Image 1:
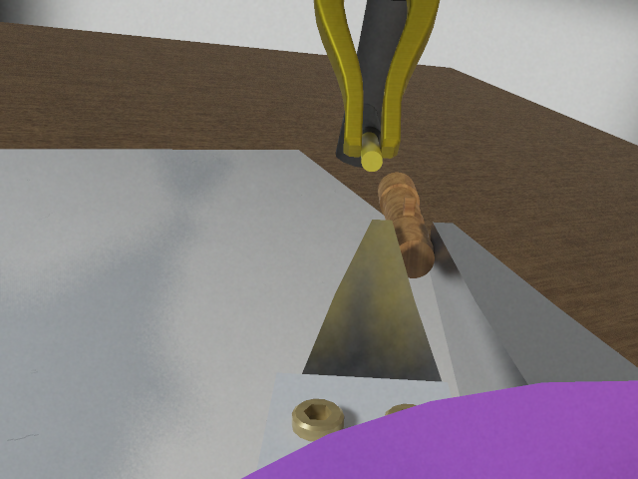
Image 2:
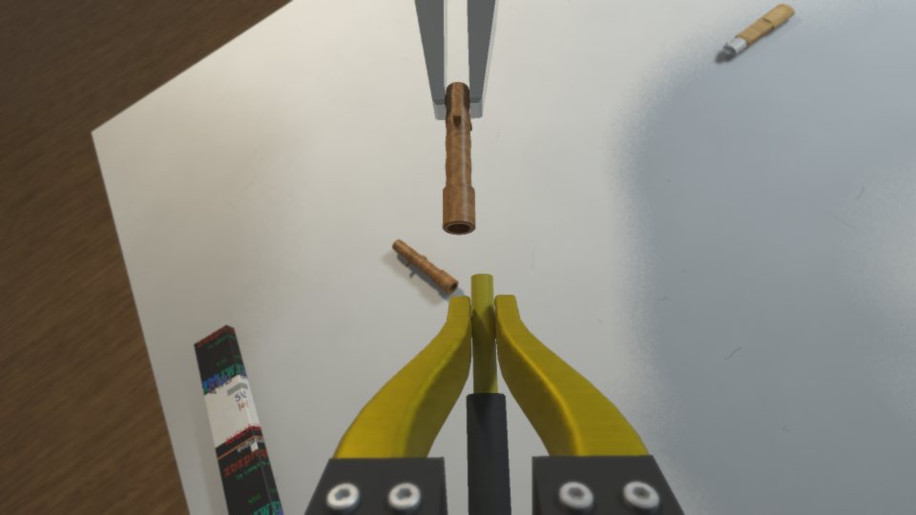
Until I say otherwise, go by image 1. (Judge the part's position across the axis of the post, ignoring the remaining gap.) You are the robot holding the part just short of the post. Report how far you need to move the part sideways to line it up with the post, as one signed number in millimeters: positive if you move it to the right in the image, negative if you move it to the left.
-7.1 mm

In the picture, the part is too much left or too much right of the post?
Too much right

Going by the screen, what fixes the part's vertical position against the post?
Bring it higher

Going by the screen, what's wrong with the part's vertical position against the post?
It's low
